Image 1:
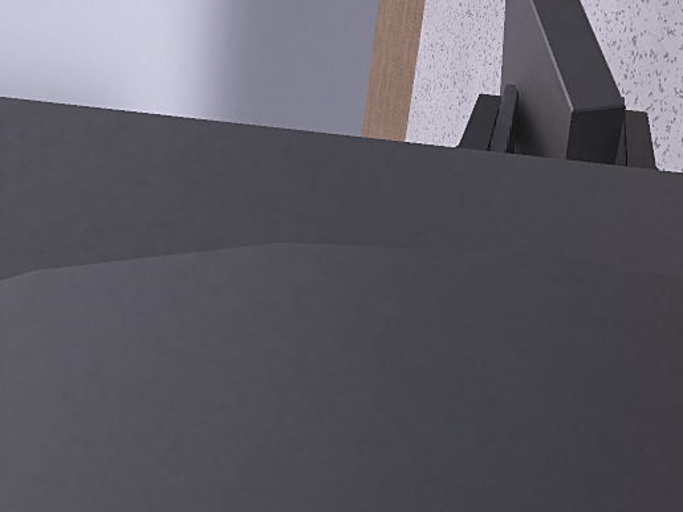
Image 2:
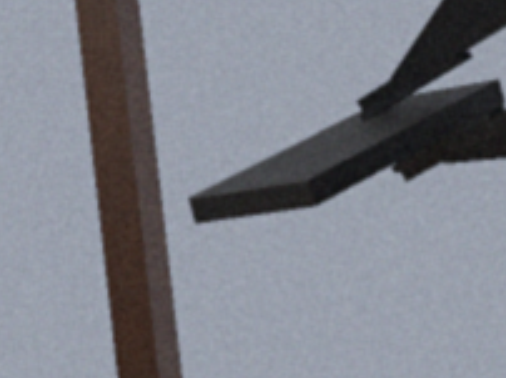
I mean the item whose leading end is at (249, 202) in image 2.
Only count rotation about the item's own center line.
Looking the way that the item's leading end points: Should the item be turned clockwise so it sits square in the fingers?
yes
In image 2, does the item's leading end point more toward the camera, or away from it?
toward
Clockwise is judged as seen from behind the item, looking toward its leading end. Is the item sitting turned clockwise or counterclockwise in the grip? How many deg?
19° counterclockwise
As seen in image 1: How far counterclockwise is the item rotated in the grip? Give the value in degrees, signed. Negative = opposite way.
19
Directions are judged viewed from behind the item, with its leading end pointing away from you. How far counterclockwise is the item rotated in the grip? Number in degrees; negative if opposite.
19
